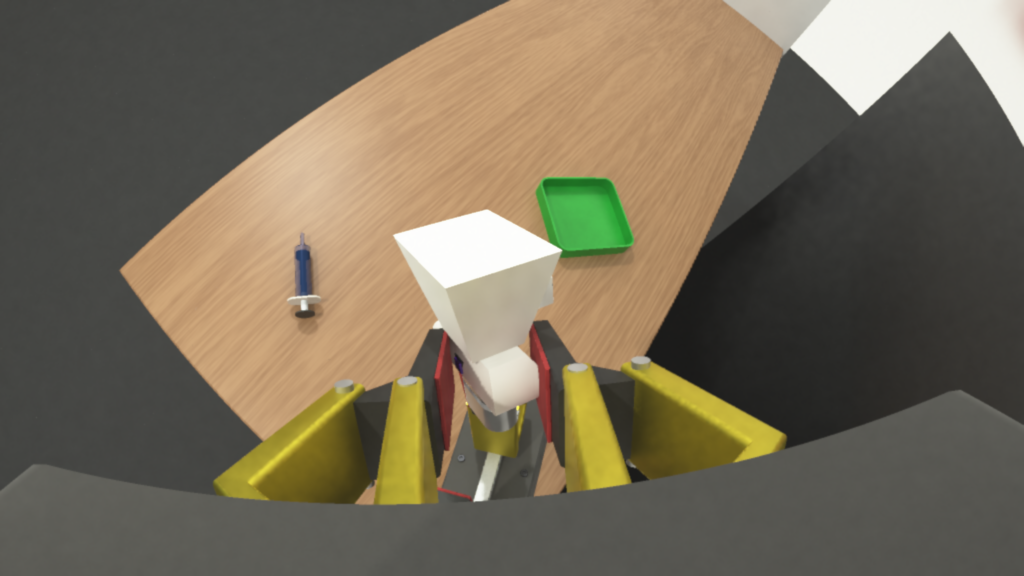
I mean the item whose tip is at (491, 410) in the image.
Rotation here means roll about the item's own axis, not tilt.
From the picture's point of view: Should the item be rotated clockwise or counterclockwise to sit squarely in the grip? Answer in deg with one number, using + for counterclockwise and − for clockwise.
-25
